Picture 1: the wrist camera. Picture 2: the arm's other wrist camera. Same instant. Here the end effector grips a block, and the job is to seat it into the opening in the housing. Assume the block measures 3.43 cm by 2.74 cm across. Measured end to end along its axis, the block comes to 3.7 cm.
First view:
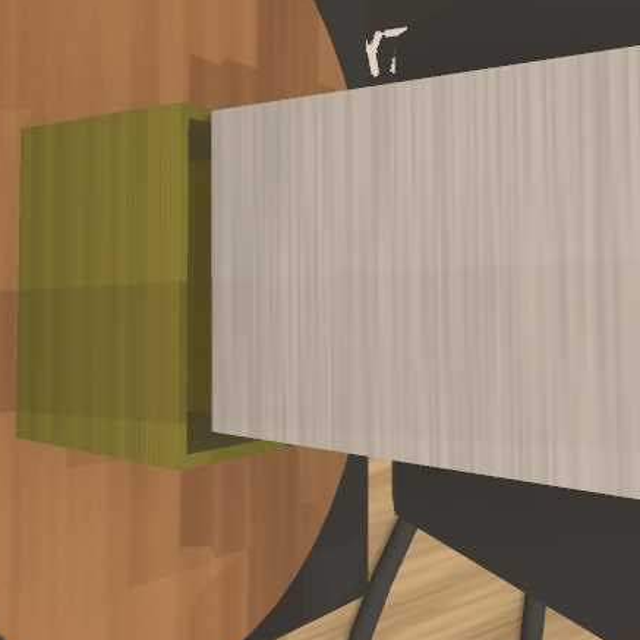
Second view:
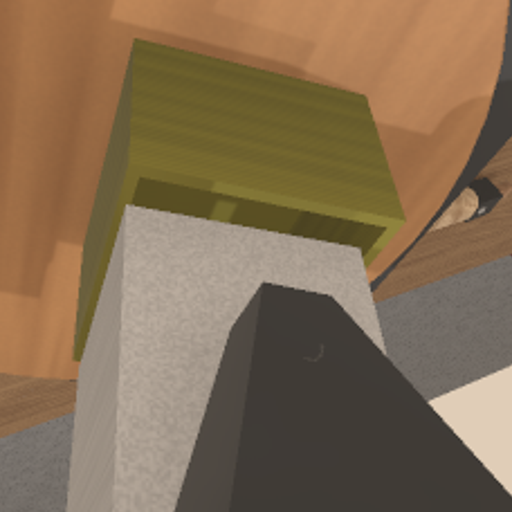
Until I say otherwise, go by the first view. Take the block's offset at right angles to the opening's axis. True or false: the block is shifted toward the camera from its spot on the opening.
False
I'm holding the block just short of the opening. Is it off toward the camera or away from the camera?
It's off away from the camera.
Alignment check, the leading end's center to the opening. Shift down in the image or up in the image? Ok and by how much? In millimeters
1.7 mm down
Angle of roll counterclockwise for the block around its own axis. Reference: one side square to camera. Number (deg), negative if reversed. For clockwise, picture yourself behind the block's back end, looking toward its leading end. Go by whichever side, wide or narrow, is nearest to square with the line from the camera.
-1
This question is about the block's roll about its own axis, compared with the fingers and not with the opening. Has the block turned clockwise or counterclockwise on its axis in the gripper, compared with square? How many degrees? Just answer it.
2 degrees counterclockwise
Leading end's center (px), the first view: (275, 271)
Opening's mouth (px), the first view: (258, 286)
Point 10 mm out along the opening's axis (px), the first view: (343, 287)
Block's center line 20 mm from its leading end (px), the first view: (464, 272)
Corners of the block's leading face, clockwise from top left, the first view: (210, 111), (329, 139), (330, 408), (211, 431)
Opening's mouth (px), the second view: (213, 301)
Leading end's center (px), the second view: (199, 316)
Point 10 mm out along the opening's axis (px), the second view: (217, 365)
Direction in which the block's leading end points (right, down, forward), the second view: [0.01, -0.82, 0.57]
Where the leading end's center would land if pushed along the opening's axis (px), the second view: (199, 307)
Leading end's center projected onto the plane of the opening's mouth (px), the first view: (264, 271)
